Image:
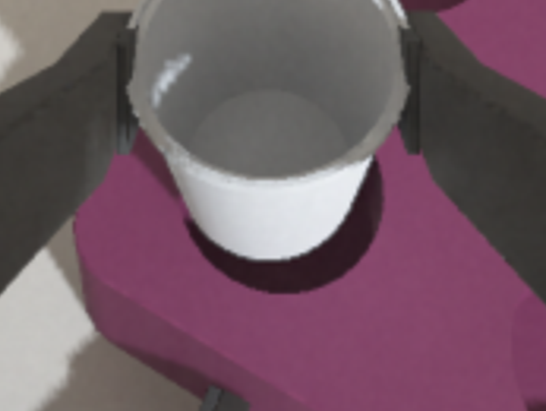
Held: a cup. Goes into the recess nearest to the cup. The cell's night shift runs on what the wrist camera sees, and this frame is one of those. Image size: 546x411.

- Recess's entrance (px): [281, 183]
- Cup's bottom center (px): [268, 167]
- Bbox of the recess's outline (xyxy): [178, 90, 384, 293]
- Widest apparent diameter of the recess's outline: 209 px
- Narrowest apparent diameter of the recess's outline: 200 px
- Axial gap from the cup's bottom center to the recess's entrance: 2.0 mm
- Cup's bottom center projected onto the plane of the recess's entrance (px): [267, 172]
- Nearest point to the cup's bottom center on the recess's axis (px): [282, 179]

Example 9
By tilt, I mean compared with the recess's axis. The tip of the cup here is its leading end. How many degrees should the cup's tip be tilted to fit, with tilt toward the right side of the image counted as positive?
-4°

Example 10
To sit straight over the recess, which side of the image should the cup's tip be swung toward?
Left

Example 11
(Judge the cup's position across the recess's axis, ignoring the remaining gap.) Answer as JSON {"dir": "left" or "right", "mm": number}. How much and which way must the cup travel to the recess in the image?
{"dir": "right", "mm": 2.8}

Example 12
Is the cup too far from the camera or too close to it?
Too far from the camera, by 1.6 mm.

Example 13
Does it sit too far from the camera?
Yes.
